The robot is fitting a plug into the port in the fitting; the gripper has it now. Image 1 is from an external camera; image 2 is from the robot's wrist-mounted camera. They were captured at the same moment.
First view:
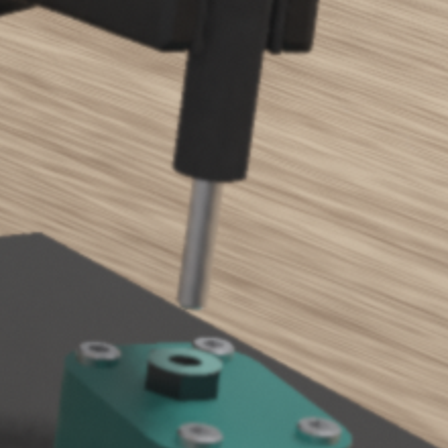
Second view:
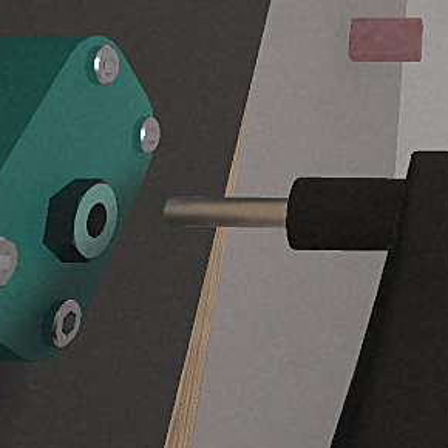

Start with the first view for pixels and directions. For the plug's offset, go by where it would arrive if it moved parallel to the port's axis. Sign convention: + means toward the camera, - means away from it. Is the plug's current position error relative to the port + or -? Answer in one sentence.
The error is +.
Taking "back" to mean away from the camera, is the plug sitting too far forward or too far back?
too far forward
